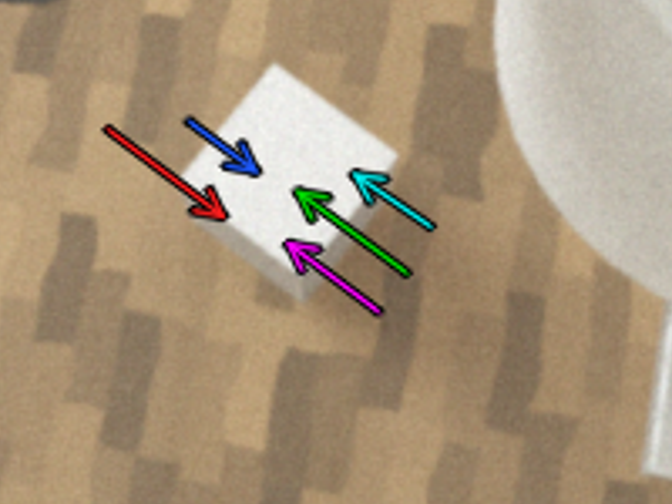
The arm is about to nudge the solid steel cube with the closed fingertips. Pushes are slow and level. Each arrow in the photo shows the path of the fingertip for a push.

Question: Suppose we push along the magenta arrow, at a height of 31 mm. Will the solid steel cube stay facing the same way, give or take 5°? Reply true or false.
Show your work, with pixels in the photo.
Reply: The push goes from (378, 311) to (288, 244).
In the photo, it goes mostly left.
The center of mass is at (289, 188). Projected to the push's height, it's at (288, 180).
The push's line passes below the center of mass.
Pushing left, below the center of mass, turns it clockwise.
Answer: false
